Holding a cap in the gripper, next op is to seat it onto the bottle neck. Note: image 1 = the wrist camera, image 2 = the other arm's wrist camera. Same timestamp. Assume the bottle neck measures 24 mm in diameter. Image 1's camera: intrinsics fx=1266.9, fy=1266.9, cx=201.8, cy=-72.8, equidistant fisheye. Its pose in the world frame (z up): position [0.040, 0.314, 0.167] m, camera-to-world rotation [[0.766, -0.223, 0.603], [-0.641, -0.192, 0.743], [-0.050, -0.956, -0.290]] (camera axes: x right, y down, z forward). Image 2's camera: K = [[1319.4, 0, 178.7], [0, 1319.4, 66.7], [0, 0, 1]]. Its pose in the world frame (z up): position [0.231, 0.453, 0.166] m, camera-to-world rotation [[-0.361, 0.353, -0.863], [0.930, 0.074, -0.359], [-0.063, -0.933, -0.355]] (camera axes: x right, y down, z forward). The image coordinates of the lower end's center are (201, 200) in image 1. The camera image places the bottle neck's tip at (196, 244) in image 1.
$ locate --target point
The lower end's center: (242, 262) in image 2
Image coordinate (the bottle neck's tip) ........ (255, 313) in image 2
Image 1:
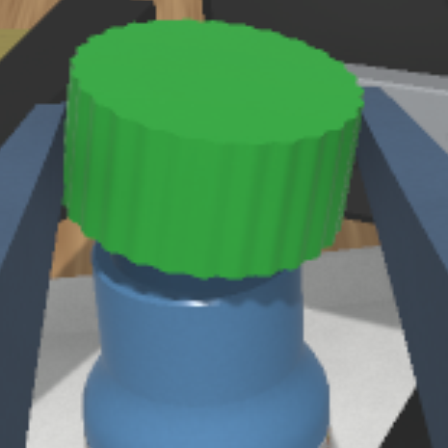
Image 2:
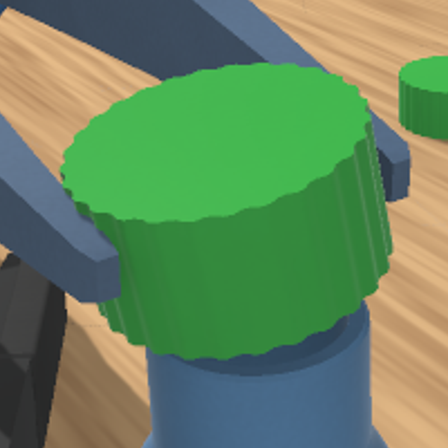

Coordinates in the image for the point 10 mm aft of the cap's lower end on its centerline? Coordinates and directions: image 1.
(212, 121)
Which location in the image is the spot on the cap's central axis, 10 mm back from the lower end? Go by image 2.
(223, 181)
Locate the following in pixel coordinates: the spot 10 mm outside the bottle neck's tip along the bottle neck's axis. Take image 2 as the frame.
(251, 229)
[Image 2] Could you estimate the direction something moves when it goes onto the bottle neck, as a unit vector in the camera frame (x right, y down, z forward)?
[0.06, 0.93, 0.35]
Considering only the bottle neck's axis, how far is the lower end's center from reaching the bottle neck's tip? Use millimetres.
6.1 mm
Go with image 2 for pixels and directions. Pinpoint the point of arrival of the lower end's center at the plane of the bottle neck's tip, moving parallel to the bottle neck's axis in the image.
(245, 313)
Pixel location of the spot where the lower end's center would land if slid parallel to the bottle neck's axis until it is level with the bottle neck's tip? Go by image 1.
(204, 247)
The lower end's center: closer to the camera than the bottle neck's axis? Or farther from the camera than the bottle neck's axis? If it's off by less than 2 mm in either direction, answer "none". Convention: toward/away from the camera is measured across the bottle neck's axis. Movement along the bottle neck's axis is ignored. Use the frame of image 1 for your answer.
none
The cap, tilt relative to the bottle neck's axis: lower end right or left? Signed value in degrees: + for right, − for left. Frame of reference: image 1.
-9.4
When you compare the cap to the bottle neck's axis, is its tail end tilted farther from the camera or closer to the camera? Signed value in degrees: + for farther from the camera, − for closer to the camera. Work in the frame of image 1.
-0.9
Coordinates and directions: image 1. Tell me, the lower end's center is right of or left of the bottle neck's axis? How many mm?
0.9 mm right
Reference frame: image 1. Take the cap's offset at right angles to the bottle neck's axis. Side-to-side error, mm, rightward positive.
0.9 mm
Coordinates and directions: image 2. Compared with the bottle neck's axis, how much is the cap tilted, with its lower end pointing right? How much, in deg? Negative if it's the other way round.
8.5
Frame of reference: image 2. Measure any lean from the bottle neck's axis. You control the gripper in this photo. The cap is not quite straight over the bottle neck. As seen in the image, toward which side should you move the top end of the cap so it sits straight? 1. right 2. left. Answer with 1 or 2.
1
